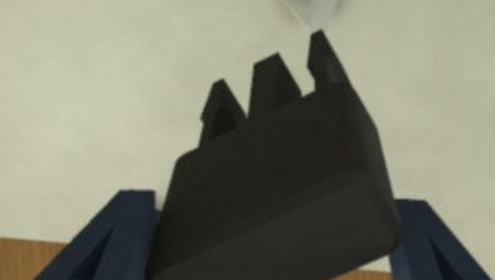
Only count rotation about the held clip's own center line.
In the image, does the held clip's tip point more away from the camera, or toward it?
Away
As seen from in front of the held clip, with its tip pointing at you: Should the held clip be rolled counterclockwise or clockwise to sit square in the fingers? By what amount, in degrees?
Counterclockwise, 31 degrees
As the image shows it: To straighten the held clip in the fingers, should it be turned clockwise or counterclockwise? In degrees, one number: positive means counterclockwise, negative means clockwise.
-31
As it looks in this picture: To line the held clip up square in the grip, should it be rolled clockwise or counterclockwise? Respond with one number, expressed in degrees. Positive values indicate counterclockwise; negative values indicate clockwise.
-31
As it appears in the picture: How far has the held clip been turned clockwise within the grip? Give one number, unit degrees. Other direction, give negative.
-31
